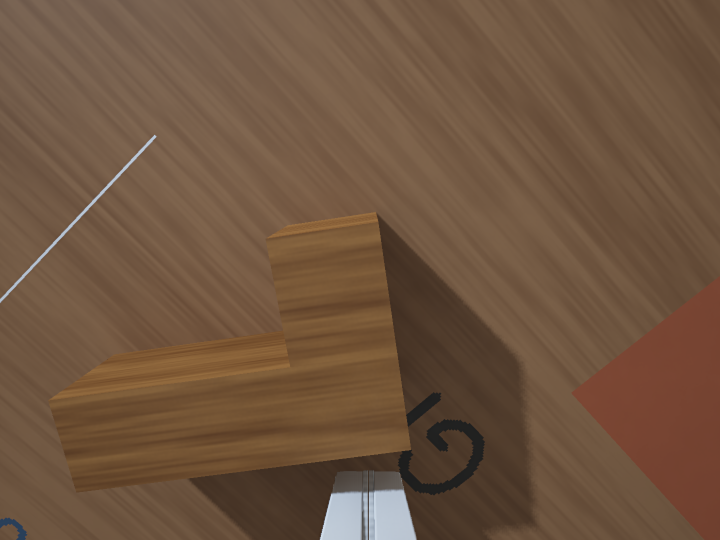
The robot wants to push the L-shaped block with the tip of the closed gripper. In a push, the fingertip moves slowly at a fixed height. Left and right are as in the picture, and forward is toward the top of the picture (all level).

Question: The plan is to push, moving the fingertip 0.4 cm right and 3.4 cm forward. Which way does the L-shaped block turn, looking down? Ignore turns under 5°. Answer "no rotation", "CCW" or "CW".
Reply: CCW
